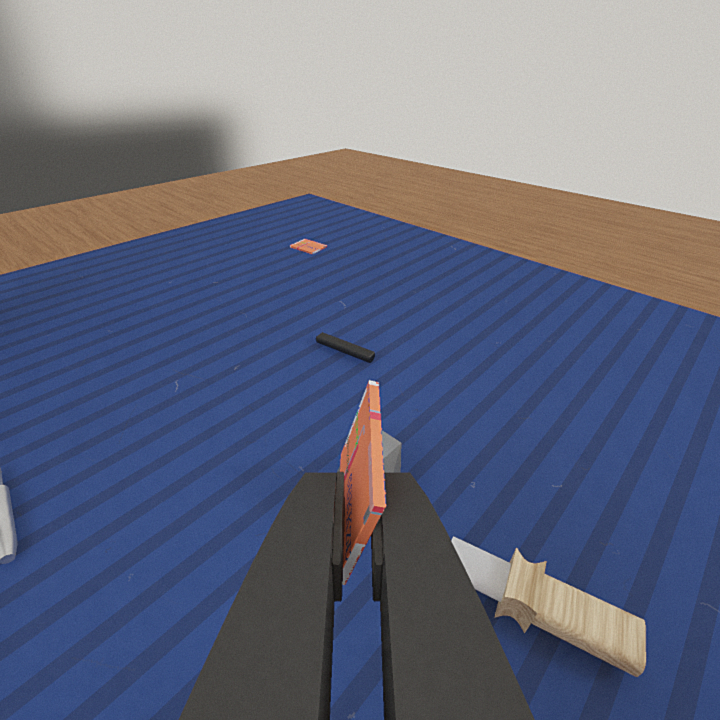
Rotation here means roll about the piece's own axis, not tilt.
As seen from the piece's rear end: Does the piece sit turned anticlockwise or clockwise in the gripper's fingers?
Clockwise
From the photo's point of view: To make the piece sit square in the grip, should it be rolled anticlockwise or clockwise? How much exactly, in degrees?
16° anticlockwise
